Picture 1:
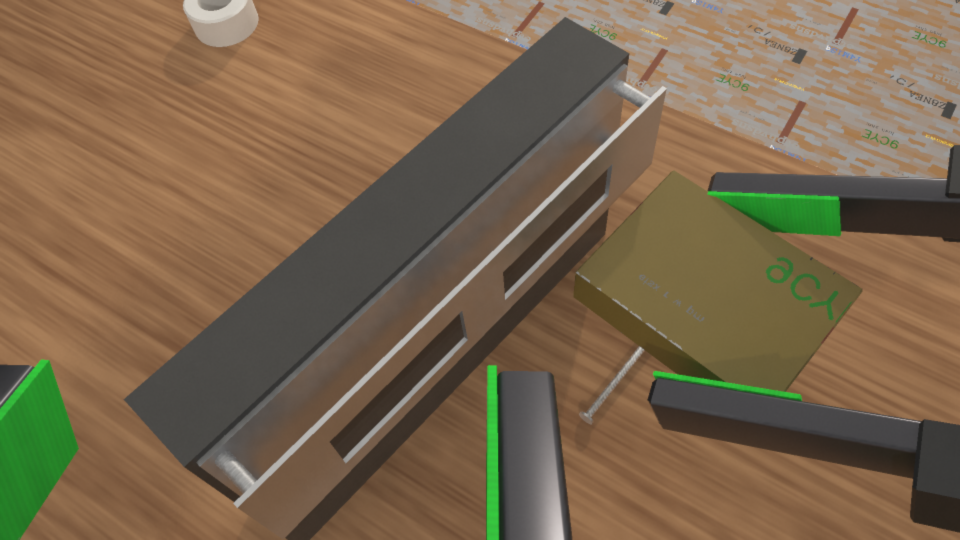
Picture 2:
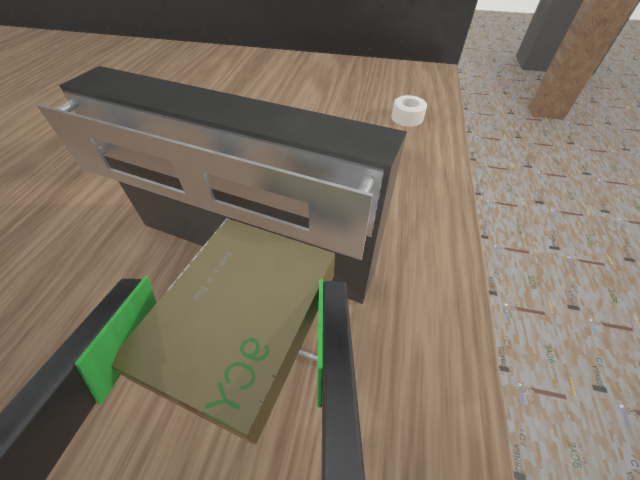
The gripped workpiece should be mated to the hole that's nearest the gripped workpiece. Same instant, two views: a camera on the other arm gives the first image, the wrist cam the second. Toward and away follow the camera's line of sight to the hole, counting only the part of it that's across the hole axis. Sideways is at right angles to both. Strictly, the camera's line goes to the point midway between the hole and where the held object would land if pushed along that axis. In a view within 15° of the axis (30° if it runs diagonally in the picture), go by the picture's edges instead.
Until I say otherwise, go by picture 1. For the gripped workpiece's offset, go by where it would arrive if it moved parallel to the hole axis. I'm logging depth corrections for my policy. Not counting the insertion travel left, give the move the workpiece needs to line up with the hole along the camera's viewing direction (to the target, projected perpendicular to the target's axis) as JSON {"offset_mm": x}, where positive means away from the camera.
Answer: {"offset_mm": -18.3}
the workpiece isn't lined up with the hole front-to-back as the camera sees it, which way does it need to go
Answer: forward, toward the camera
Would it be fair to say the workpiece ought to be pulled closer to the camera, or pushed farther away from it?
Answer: pulled
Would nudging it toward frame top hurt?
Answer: Yes
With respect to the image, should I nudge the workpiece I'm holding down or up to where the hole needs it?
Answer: down
